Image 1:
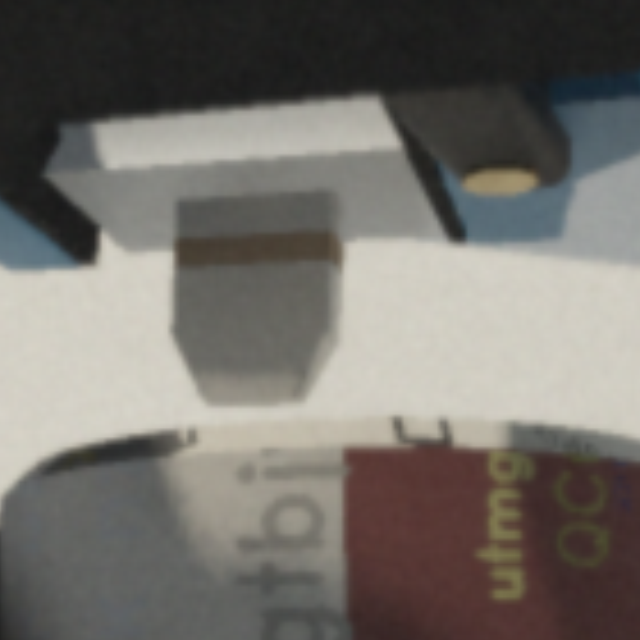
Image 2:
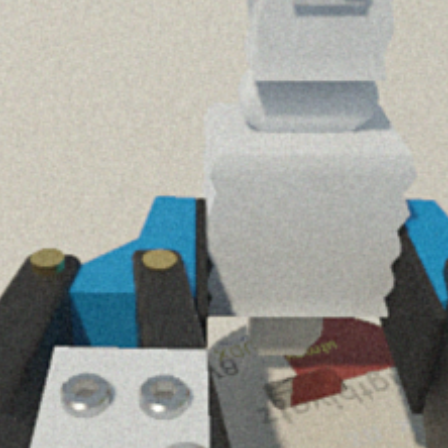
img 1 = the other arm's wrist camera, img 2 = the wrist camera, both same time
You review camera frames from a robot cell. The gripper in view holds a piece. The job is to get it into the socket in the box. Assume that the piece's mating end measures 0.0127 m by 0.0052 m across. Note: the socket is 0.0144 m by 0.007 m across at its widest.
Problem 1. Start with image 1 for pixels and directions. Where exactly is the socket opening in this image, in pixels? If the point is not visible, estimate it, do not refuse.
[302, 483]

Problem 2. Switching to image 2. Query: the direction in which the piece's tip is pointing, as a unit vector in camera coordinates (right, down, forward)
[0.01, 0.85, 0.53]

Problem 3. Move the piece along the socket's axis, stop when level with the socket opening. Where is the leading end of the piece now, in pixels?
[278, 377]

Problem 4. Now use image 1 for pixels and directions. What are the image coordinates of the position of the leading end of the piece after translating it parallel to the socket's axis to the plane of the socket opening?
[252, 490]

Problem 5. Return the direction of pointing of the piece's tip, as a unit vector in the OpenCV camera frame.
[-0.05, 0.99, -0.10]

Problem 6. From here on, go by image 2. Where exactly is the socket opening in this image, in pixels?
[305, 387]

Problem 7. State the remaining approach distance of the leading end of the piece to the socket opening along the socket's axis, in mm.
7 mm

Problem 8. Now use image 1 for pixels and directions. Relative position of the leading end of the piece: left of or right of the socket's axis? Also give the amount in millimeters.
4 mm left

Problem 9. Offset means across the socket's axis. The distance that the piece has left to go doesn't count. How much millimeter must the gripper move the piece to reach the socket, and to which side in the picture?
4 mm to the right

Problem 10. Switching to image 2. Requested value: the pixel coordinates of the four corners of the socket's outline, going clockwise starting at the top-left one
[260, 384], [331, 365], [350, 391], [276, 411]

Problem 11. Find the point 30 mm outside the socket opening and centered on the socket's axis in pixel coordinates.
[316, 251]

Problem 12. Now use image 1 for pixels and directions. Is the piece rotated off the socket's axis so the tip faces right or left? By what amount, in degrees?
2 deg left

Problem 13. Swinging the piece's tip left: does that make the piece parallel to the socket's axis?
No

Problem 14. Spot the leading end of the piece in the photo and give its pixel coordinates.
[252, 402]

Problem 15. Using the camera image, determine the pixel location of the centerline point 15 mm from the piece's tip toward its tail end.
[260, 214]

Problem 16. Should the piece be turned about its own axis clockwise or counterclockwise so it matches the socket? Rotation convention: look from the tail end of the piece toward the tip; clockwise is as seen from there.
Counterclockwise

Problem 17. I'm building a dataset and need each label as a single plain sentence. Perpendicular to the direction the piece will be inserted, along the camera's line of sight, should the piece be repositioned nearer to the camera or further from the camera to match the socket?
It should be repositioned nearer to the camera.

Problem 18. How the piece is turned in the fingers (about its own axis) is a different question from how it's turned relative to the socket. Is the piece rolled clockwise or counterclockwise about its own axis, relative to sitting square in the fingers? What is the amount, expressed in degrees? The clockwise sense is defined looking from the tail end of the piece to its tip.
2 deg counterclockwise

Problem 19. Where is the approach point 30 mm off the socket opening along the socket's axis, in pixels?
[300, 96]

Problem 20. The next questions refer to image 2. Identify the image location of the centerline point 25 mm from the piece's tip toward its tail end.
[292, 231]

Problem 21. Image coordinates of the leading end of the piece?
[280, 349]

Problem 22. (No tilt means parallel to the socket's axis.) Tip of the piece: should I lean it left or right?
Right.

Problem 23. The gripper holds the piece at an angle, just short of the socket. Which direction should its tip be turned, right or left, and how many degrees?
Right, 2 degrees
